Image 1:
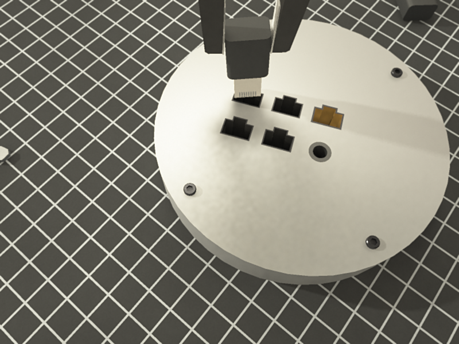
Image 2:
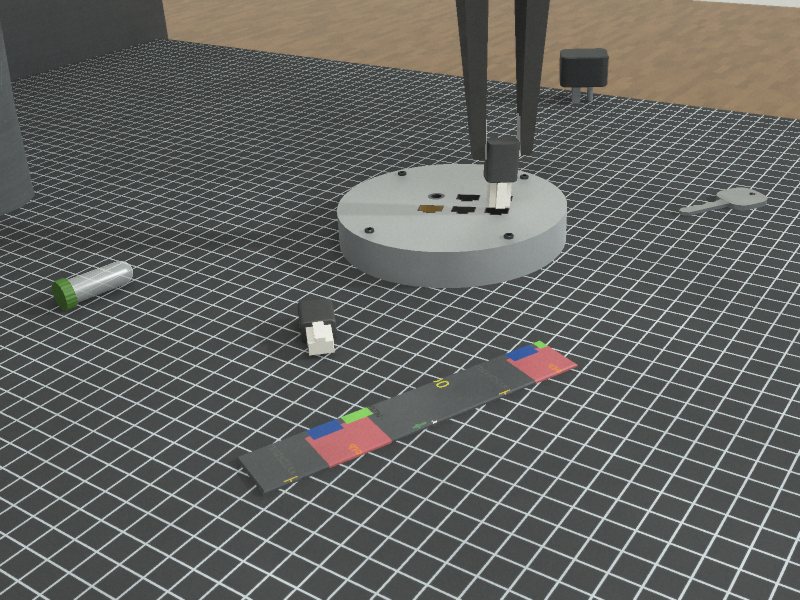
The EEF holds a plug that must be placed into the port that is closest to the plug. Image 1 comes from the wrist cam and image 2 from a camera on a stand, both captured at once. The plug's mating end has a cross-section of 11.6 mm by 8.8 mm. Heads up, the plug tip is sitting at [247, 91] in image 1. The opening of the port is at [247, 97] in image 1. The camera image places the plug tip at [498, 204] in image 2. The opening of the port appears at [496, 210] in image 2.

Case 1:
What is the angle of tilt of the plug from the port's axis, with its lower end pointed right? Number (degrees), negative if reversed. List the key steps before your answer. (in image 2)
Lower end at [498, 204]
30 mm back along its center line: [502, 152]
If it were straight, that would be at [498, 152]
The difference has a component of 4.1 px right
At about 1.9 px/mm, that's 4.1 / 1.9 = 2.2 mm
Its tail end leans asin(2.2 / 30) = 4° that way, so its lower end points left
So: -4
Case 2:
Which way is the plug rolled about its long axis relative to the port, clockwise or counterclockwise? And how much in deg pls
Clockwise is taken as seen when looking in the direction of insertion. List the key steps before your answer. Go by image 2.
Across its lower end, its midline runs from [487, 205] to [508, 204]
Matched to the port, that would run from [487, 203] to [508, 205]
So it's rolled about 20° counterclockwise
So: counterclockwise, 20°
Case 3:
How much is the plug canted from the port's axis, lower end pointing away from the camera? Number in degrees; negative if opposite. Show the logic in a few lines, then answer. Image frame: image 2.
If it were straight, the plug would be seen about 68° from end-on
It's seen about 67° from end-on
Its tail end leans 68 - 67 = 1° closer to the camera, so its lower end points farther from the camera
So: +1
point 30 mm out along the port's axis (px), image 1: [253, 50]
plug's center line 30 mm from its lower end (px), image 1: [247, 41]
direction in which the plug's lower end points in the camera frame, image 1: [0.04, 0.44, 0.90]
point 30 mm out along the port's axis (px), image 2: [496, 158]
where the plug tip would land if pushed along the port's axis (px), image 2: [498, 211]
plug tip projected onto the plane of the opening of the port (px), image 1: [246, 96]
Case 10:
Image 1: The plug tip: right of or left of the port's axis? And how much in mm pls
left, 0.6 mm
